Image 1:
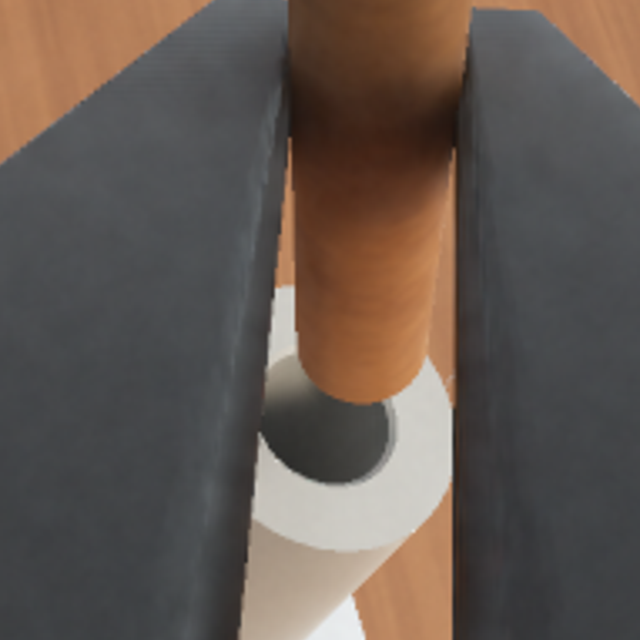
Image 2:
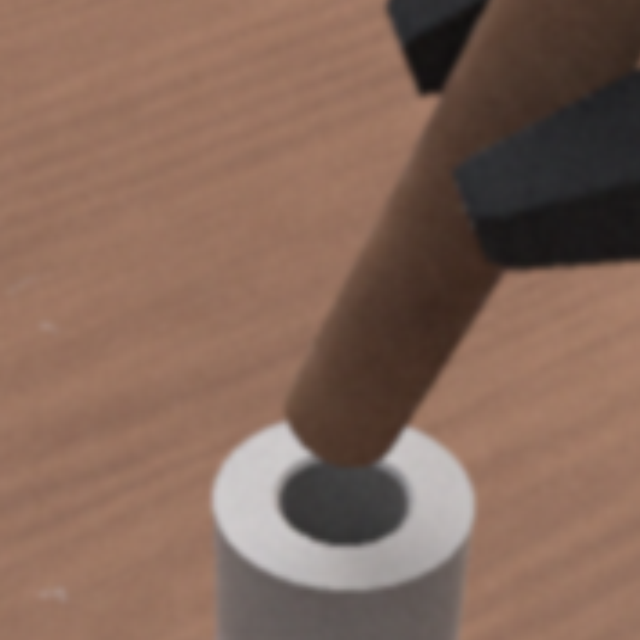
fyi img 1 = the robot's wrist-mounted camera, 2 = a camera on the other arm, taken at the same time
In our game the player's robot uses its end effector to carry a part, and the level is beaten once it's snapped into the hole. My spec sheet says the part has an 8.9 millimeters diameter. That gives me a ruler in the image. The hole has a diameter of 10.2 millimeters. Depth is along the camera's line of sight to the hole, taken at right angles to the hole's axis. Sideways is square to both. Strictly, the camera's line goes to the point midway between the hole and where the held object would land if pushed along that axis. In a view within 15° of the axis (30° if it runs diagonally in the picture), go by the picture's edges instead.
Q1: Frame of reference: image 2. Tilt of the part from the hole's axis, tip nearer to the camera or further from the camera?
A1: further
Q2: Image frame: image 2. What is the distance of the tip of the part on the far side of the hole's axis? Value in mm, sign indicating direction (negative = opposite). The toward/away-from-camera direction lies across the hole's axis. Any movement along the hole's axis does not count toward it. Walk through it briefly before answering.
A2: Image 2: tip at (342,416), hole at (343,497)
Image 1: tip at (361,340), hole at (324,413)
Let g be the gap along the axis, d the offset away from image 2's camera, and s the offset to the right in image 2
s ≈ -0.4 mm
In image 2 it looks 6.0 mm out along the axis: 0.74 g + 0.67 d = 6.0
In image 1 it looks -1.3 mm across the axis (right is positive): 0.98 d + 0.19 s = -1.3
Solving: g = 9.2 mm, d = -1.2 mm
So: -1.2
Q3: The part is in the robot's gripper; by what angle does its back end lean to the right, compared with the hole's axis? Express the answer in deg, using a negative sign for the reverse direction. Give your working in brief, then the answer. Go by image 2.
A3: Tip at (342,416)
30 mm back along its center line: (493,154)
If it were straight, that would be at (359,50)
The difference has a component of 136.7 px to the right
At about 16.28 px/mm, that's 136.7 / 16.28 = 8.4 mm
Its back end leans asin(8.4 / 30) = 16° that way, so its tip points to the left
So: 16
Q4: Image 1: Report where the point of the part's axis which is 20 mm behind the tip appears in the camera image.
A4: (368,219)
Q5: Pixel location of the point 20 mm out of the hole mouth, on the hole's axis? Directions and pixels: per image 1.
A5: (438,277)
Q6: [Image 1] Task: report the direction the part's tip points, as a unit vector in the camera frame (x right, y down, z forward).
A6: [0.00, 0.49, 0.87]
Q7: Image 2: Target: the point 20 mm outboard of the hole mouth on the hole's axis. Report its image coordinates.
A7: (353,289)
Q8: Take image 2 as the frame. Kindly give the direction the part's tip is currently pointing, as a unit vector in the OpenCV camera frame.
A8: [-0.28, 0.47, 0.84]
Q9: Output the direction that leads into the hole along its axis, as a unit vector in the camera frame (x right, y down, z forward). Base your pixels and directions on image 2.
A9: [-0.02, 0.72, 0.69]
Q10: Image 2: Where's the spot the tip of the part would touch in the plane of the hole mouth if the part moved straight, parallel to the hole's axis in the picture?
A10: (338,507)
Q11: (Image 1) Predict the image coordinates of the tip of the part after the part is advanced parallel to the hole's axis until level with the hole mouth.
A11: (312,400)
